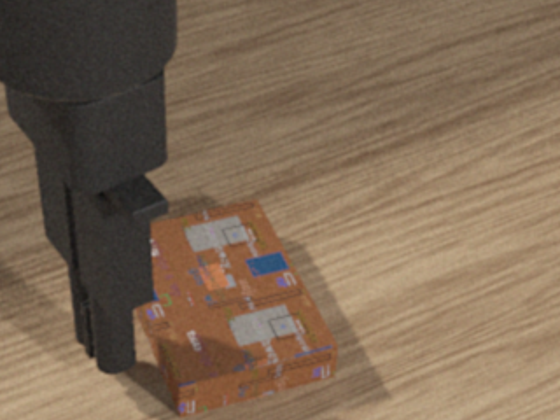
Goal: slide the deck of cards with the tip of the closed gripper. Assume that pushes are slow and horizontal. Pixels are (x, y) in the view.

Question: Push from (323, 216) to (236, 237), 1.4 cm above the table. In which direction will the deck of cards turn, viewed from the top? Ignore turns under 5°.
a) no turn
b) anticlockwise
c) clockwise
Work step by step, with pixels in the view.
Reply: In the view, it goes mostly left.
The center of mass is at (220, 302). Projected to the push's height, it's at (220, 295).
The push's line passes above the center of mass.
Pushing left, above the center of mass, turns it counterclockwise.
Answer: b
